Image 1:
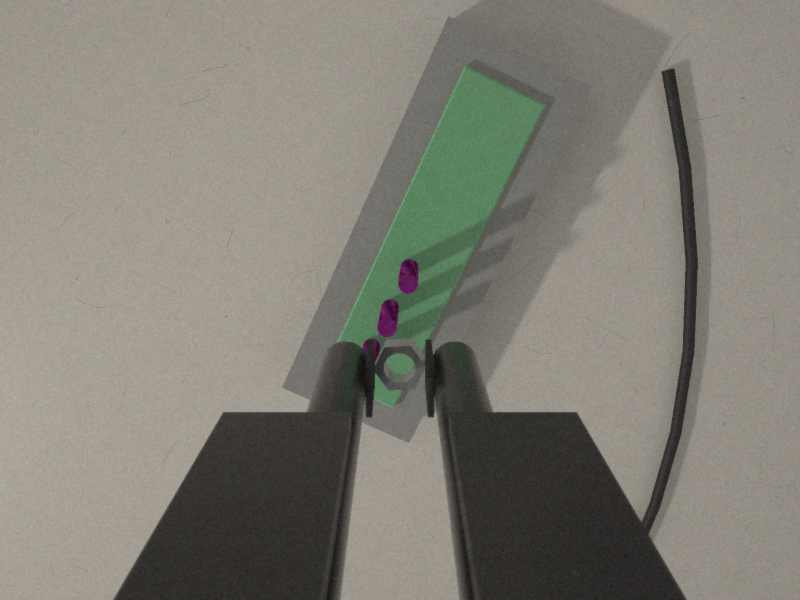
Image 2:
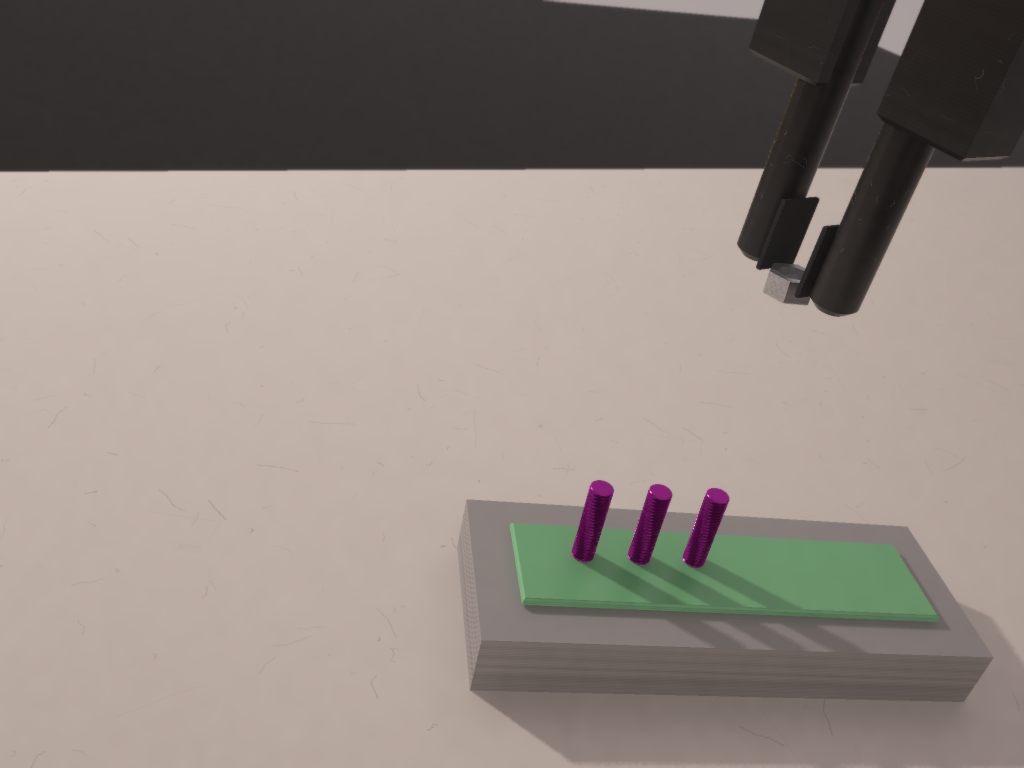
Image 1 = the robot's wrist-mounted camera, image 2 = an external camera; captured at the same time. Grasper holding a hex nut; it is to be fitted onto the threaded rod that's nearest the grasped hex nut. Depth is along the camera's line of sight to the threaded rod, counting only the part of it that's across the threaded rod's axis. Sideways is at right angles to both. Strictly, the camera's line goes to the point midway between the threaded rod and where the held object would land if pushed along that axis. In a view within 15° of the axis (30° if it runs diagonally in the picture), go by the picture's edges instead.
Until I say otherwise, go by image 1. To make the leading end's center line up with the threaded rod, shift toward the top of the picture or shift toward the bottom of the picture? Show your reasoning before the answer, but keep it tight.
Leading end at (401, 359), threaded rod at (407, 284)
Gap along the axis ≈ 56.5 mm
Pushed straight on, it lands at (407, 292)
Its miss has a component of 7.9 px toward the bottom of the picture
Scale that way ≈ 3.32 px/mm
Offset = 7.9 / 3.32 = 2.4 mm
Final answer: up

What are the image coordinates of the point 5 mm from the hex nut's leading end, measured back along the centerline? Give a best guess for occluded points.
(399, 368)

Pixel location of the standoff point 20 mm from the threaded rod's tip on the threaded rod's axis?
(406, 302)

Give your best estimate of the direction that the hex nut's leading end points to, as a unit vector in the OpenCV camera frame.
[0.08, -0.27, 0.96]

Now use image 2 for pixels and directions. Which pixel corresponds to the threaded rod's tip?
(718, 495)

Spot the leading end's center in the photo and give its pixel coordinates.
(786, 294)

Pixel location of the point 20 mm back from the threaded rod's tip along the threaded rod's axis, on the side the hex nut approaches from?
(743, 430)

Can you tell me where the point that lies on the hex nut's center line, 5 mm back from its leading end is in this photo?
(793, 273)

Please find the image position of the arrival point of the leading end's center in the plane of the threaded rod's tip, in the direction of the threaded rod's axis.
(710, 496)
